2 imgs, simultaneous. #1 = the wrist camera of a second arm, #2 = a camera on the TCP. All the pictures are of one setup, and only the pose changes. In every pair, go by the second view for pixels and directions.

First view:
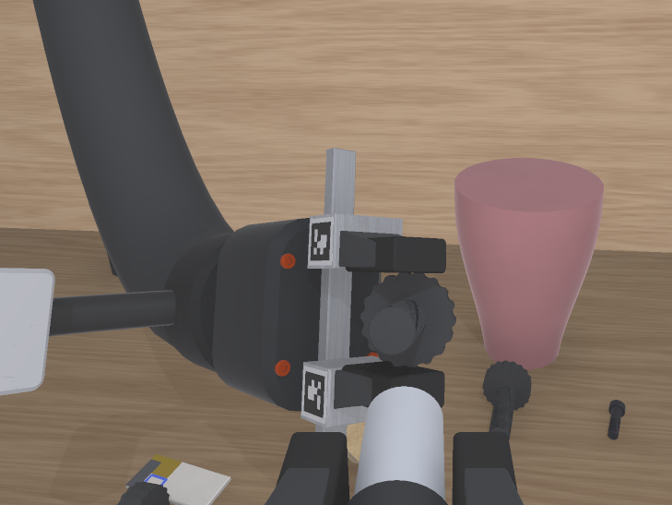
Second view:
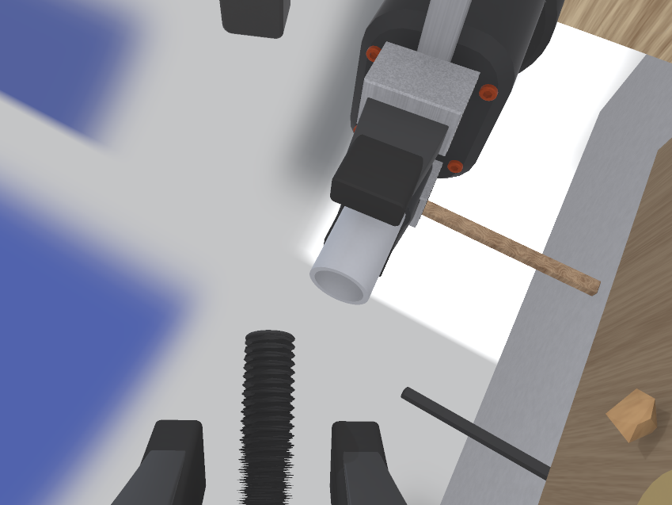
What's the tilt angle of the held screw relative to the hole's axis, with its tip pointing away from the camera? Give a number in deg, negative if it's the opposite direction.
-0.1
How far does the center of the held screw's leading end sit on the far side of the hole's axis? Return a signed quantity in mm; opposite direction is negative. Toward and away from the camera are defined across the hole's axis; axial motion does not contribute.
-2.6
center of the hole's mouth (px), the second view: (338, 286)
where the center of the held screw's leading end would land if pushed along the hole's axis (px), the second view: (308, 265)

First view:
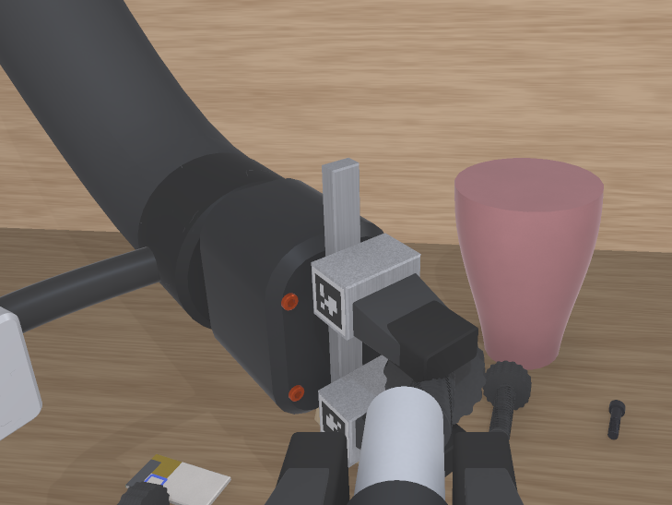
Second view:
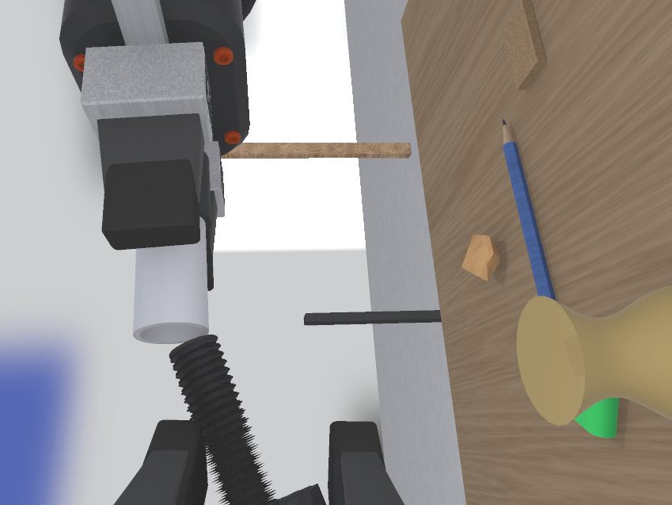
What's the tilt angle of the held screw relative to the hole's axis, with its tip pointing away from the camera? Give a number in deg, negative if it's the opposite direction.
-0.8
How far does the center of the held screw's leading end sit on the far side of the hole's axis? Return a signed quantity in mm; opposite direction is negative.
3.6
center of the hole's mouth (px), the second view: (171, 333)
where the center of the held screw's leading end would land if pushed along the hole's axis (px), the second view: (192, 337)
